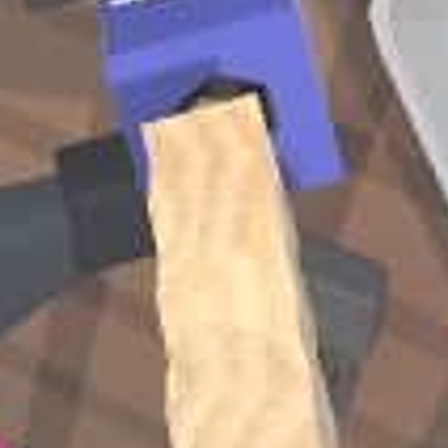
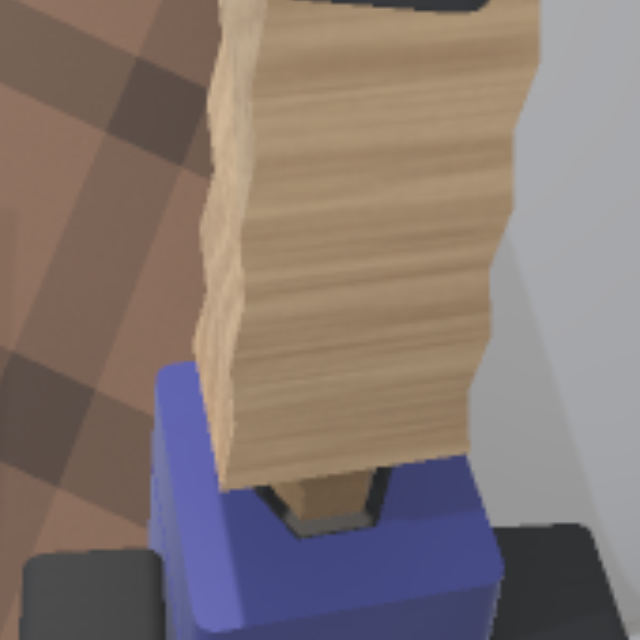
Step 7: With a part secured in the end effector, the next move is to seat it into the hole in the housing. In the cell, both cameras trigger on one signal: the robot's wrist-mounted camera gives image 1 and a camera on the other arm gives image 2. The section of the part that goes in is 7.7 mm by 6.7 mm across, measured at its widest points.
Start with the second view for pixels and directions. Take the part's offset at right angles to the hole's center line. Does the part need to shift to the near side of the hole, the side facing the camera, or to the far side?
far
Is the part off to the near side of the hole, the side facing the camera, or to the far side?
near
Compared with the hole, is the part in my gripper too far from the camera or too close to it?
It's too close to the camera.
